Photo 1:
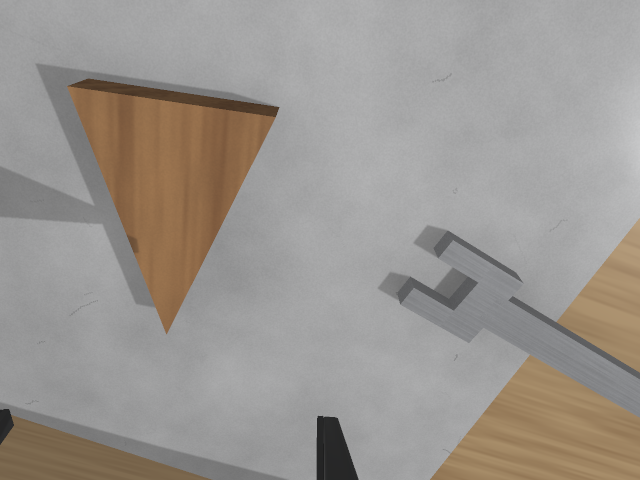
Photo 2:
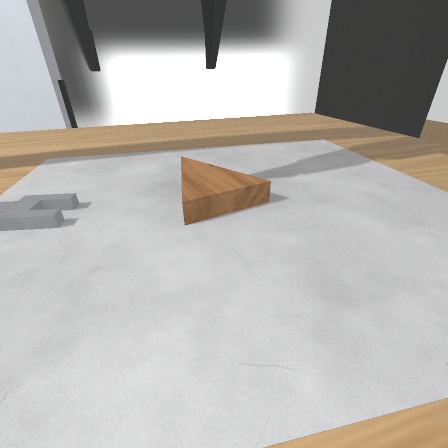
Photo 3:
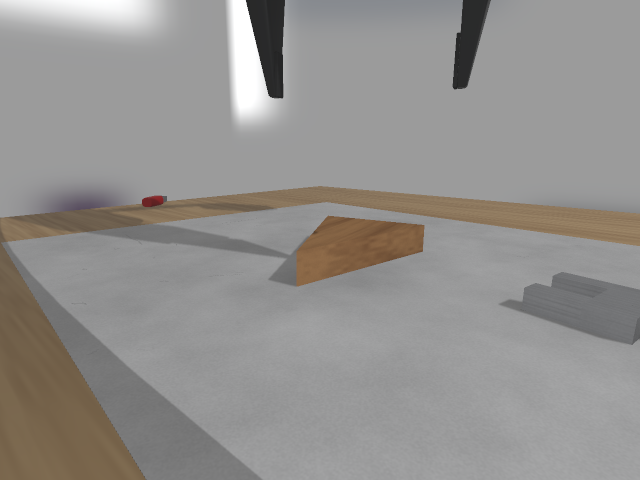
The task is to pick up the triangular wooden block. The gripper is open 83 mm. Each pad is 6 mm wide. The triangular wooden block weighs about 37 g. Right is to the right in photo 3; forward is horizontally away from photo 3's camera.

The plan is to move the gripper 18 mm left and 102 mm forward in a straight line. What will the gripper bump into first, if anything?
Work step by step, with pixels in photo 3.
Path of the gripper's tip: [359, 93] to [320, 113]
Height above the table: 90 mm to 90 mm
Nothing is in the way.
Answer: Nothing
